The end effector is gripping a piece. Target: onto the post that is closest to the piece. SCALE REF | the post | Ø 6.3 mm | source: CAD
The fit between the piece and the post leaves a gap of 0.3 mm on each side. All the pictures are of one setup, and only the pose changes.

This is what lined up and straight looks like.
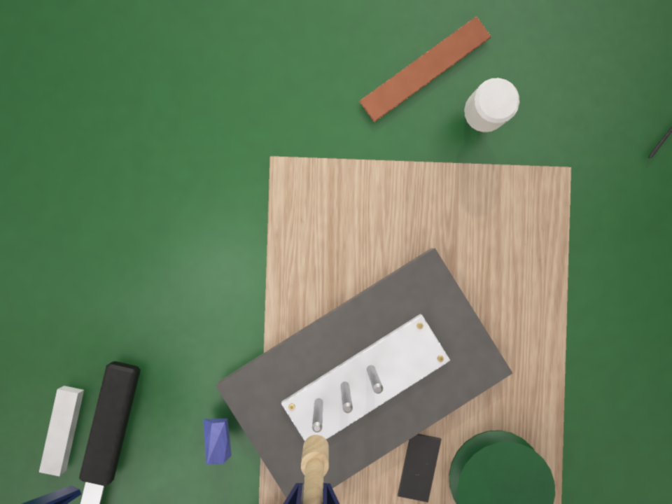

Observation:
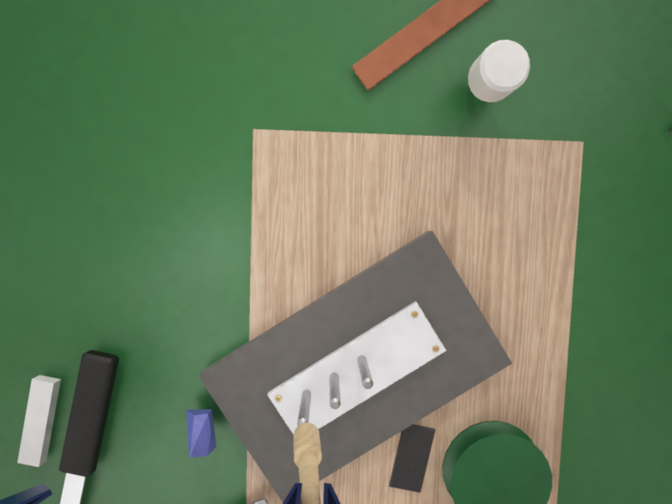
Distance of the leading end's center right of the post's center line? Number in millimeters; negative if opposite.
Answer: 2.7

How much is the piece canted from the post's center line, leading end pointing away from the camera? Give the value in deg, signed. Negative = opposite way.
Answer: -4
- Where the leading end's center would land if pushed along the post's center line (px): [307, 425]

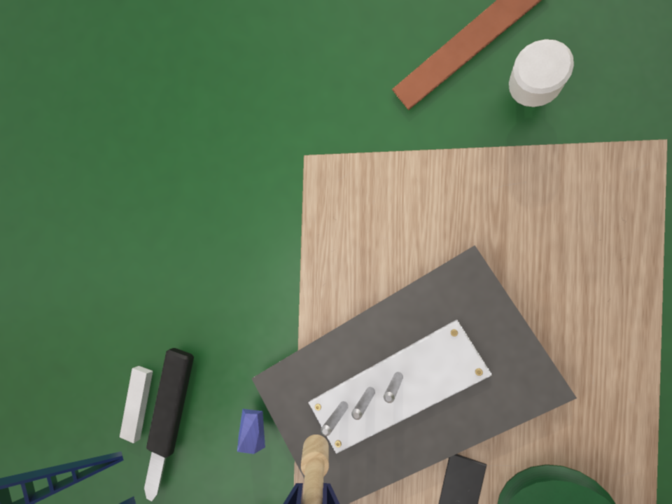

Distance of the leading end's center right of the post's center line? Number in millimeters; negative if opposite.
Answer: -0.2

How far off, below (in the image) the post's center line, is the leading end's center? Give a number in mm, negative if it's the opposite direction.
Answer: 1.8

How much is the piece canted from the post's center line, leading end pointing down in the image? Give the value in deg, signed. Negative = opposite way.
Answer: 0
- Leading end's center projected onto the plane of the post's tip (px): [324, 434]
